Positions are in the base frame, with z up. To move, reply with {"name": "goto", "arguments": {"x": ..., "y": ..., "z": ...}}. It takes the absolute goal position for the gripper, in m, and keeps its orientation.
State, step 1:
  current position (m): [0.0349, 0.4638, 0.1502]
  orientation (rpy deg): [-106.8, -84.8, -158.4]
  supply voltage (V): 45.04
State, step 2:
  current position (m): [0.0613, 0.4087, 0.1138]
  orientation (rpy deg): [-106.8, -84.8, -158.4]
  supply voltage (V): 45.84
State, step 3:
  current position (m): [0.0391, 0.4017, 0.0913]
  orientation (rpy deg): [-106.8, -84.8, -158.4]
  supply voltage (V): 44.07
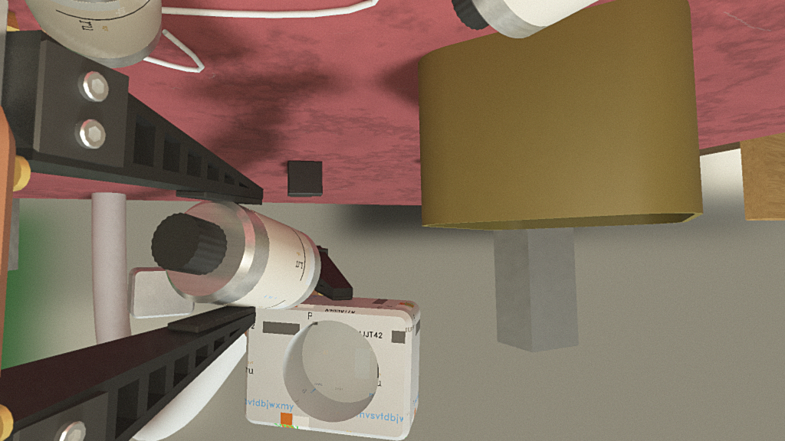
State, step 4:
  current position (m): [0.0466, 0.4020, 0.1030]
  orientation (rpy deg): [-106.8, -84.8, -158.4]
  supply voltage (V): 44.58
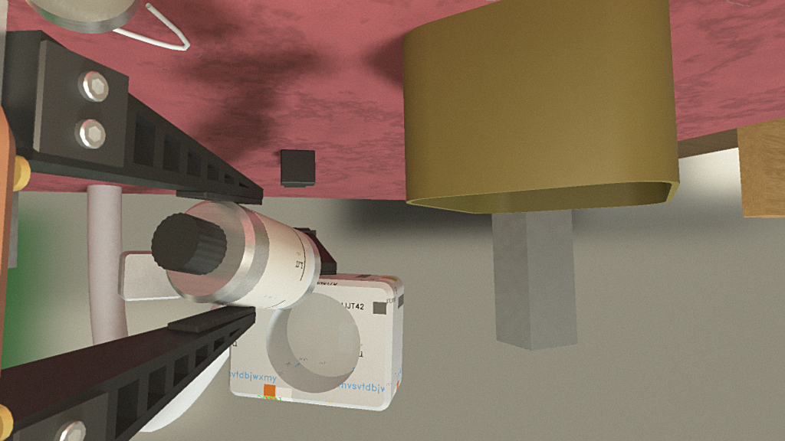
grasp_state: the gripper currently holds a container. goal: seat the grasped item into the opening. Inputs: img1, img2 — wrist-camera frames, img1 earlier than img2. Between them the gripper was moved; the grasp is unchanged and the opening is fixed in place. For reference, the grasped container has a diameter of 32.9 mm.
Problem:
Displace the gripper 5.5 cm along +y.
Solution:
{"name": "goto", "arguments": {"x": 0.0466, "y": 0.4570, "z": 0.1030}}
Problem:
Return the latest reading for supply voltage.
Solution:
44.58 V
